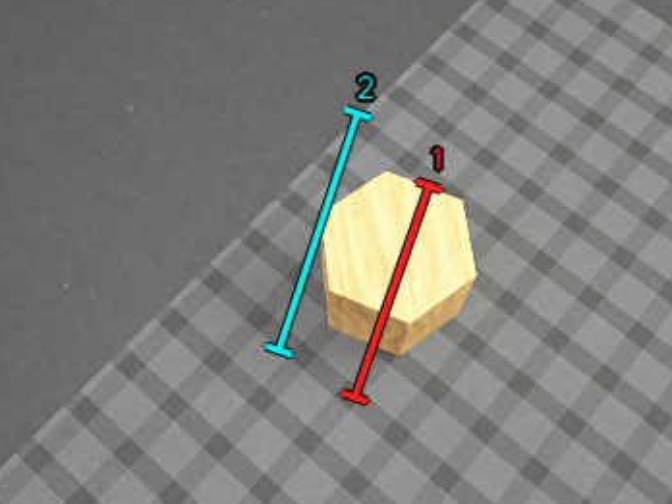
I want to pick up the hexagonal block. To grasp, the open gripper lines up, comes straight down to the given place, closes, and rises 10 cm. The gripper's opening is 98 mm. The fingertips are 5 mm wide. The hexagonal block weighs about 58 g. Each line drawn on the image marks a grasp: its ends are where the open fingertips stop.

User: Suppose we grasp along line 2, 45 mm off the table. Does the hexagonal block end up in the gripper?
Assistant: No
